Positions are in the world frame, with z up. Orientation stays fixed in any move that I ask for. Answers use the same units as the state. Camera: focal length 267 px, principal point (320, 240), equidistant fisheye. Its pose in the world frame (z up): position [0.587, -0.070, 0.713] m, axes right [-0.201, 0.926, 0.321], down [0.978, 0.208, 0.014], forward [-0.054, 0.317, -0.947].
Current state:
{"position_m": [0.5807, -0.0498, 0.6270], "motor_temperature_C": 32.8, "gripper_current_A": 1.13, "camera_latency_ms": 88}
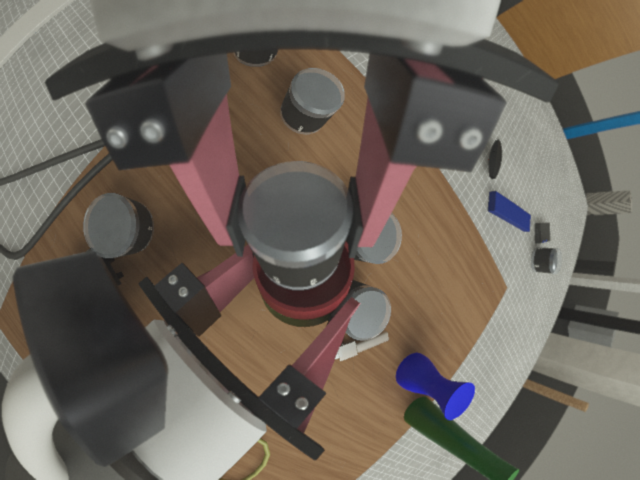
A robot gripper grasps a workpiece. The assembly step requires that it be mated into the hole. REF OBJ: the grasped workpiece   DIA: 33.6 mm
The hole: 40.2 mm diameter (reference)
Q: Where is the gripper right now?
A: [0.5807, -0.0498, 0.6270]
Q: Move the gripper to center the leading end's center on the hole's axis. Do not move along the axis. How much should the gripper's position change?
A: [0.0018, 0.0018, 0.0019]
